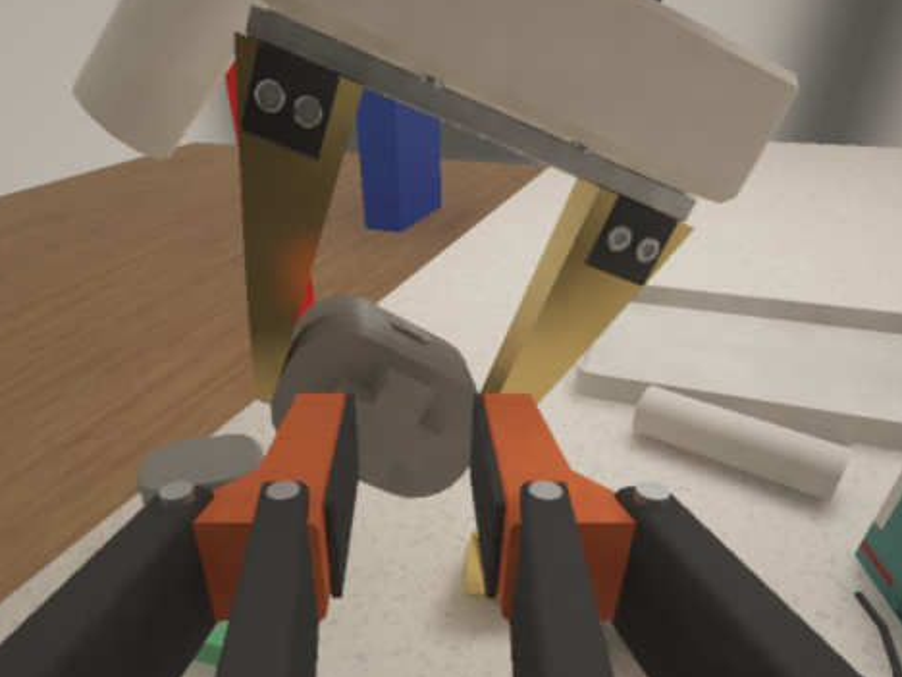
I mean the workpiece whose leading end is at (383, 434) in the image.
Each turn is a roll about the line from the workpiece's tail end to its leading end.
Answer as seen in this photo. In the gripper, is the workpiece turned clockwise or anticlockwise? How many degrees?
8.8 degrees clockwise
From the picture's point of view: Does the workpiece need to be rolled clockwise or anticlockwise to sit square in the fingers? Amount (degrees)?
8.8 degrees anticlockwise
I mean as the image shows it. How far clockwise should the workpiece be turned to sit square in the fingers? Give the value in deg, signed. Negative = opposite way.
-8.8
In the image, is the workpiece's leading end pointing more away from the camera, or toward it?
Toward
